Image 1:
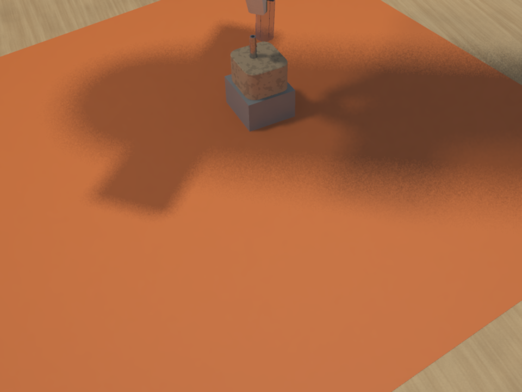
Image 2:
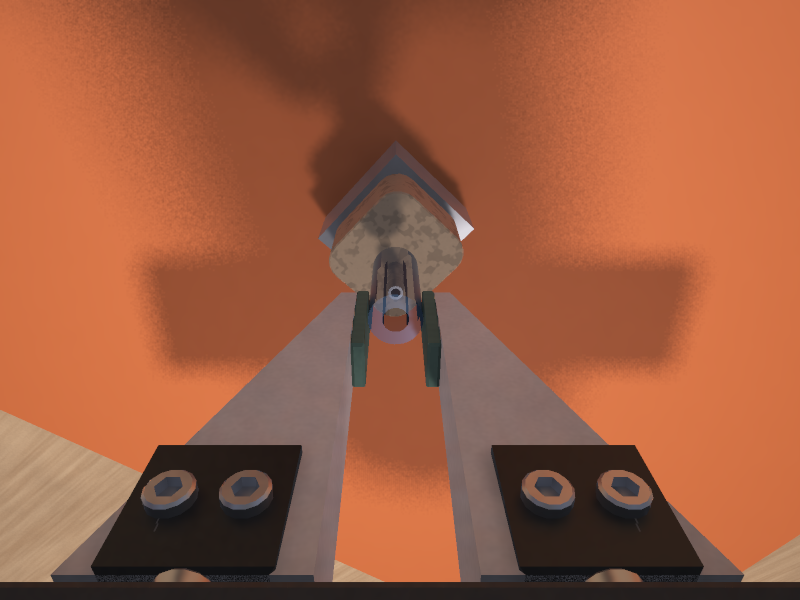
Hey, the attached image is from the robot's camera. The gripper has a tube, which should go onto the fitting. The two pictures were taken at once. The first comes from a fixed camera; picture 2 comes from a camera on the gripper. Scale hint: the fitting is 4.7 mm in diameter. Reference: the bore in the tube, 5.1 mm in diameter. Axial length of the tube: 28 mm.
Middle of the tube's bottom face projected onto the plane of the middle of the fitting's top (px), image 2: (395, 265)
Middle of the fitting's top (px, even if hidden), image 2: (395, 292)
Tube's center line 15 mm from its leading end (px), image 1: (265, 14)
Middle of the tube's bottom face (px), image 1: (264, 36)
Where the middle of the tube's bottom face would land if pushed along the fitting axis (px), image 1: (264, 38)
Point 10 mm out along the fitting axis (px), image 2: (395, 312)
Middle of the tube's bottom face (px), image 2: (395, 267)
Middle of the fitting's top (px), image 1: (252, 36)
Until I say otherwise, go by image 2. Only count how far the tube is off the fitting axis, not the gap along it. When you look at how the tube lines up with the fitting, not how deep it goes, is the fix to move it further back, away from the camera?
Yes
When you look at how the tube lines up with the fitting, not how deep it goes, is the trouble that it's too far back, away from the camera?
No
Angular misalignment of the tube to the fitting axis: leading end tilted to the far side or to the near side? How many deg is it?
Far side, 3°
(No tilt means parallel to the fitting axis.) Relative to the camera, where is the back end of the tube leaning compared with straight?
Toward the camera
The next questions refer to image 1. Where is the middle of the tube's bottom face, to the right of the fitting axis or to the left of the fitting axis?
Right
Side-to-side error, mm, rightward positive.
7 mm
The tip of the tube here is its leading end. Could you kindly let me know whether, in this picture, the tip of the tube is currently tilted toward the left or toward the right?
The tip is tilted toward the left.
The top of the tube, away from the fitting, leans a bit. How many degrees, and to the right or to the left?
3° to the right
